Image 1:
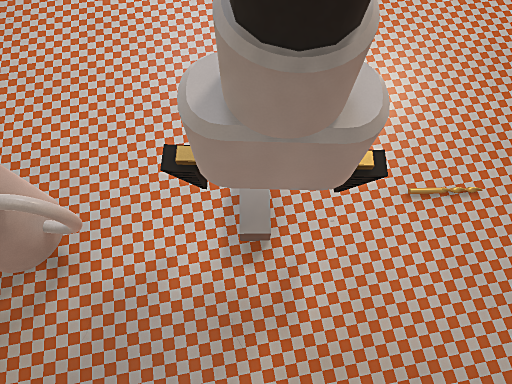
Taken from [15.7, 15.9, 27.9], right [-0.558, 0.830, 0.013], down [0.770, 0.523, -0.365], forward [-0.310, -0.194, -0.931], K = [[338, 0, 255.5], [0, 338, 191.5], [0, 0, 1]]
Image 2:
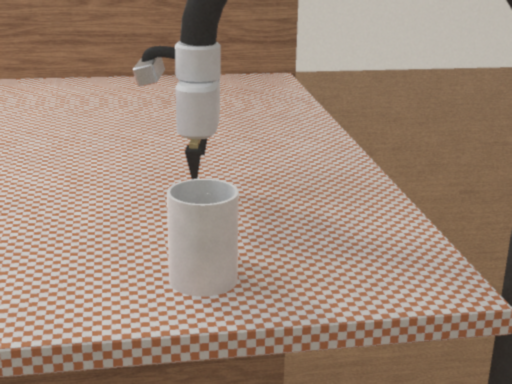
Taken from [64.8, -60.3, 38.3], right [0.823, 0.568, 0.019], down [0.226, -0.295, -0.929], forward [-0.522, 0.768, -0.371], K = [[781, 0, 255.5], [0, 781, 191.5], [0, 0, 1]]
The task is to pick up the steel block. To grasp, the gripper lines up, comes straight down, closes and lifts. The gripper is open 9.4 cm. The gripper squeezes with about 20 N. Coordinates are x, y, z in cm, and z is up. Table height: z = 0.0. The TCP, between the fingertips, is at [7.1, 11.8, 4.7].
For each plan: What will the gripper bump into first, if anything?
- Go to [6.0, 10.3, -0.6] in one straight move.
The table
